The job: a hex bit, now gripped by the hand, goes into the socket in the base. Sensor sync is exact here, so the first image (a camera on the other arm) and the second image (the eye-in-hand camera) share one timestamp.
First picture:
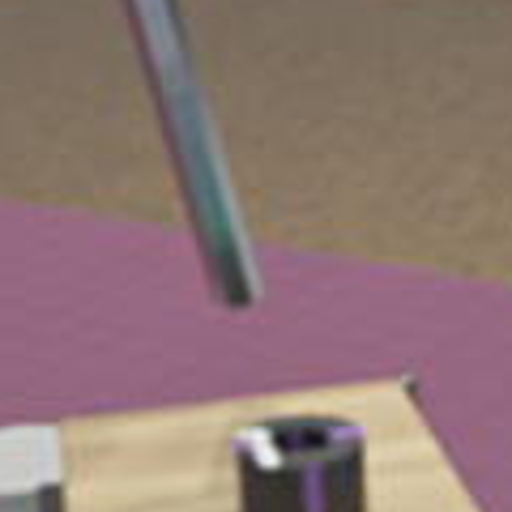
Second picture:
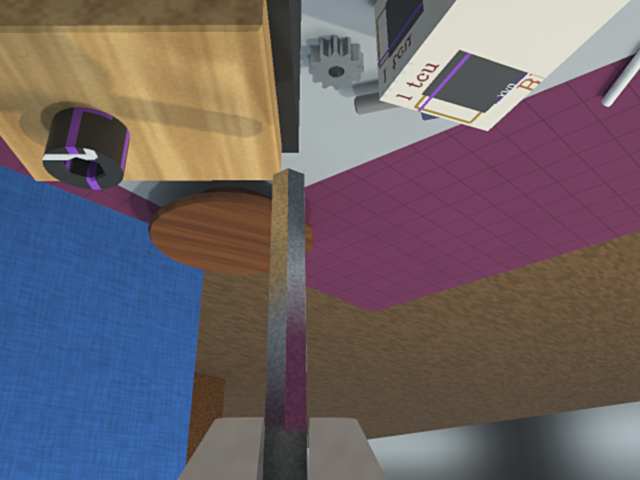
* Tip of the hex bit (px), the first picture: [240, 303]
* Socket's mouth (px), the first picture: [299, 438]
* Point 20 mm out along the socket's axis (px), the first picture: [286, 253]
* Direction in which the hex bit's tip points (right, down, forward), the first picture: [0.27, 0.90, 0.34]
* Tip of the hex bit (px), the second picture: [289, 179]
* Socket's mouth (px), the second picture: [83, 169]
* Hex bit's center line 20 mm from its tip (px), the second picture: [288, 273]
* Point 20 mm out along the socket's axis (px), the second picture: [62, 272]
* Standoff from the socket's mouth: 2.7 mm
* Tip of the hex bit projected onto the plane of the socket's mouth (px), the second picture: [289, 166]
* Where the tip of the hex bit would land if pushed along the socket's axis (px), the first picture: [242, 323]

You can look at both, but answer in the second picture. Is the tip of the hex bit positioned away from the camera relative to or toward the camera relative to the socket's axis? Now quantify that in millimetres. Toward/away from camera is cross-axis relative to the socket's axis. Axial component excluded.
Toward, 10.3 mm

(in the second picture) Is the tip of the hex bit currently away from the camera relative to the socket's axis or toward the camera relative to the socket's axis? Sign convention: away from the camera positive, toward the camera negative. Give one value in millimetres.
-10.3

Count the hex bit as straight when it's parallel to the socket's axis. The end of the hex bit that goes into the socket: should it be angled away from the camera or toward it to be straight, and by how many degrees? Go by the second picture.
Toward the camera, 11°

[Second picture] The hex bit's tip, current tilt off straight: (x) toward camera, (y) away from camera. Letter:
y

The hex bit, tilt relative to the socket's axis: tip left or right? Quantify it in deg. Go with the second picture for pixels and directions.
Right, 2 degrees

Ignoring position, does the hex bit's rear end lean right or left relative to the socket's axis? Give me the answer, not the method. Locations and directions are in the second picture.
Left

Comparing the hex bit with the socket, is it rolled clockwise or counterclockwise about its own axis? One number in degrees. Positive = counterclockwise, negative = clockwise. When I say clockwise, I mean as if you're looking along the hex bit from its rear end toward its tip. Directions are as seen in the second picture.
0

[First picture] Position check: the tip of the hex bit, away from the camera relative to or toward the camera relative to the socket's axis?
Away

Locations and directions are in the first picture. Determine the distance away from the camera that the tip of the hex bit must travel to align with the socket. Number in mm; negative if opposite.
-36.2

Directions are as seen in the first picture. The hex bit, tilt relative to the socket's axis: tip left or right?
Right

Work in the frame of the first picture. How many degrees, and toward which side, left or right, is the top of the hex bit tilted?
12 degrees, left
